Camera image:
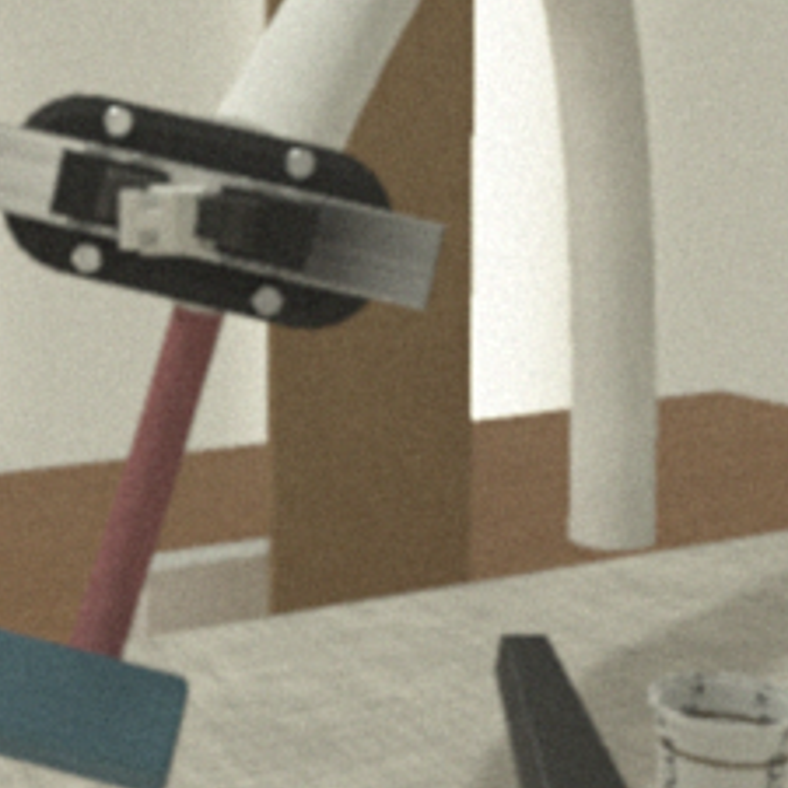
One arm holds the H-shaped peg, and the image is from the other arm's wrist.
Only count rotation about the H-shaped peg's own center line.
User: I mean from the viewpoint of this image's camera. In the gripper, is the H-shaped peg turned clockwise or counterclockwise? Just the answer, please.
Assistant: Counterclockwise
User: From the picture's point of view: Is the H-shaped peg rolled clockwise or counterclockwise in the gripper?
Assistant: Counterclockwise
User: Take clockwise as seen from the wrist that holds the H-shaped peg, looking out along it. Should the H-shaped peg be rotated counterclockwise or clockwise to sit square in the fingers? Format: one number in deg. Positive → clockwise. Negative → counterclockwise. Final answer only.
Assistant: -14
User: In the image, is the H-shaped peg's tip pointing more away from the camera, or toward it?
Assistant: Toward
